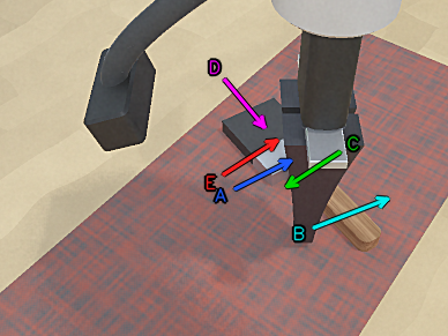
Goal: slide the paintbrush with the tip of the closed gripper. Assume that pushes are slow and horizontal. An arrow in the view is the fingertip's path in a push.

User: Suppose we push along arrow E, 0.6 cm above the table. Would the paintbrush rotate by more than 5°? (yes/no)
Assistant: yes
